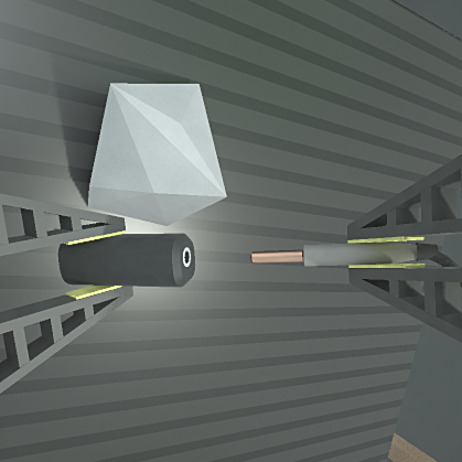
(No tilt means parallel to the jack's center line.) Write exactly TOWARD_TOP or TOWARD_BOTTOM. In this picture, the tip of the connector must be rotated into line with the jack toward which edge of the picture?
TOWARD_TOP
